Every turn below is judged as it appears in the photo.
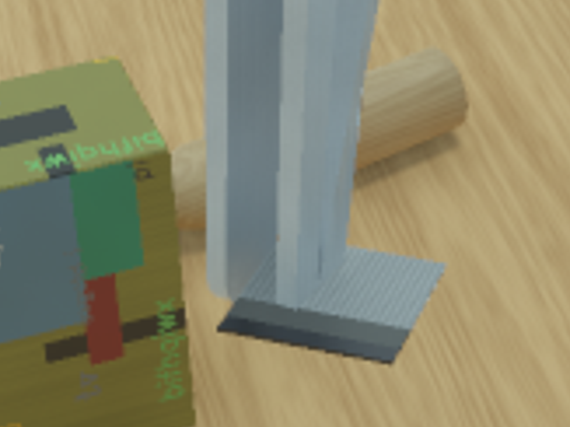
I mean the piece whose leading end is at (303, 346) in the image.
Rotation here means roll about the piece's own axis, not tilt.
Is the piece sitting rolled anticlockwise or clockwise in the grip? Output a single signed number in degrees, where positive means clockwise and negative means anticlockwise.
-2
